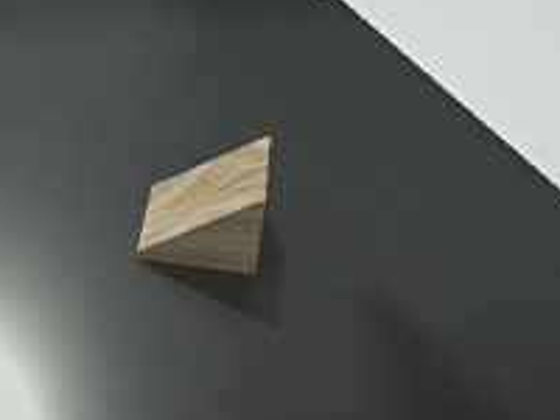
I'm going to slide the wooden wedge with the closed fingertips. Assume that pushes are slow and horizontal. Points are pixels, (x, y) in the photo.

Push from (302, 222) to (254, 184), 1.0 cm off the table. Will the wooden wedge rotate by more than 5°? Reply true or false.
true
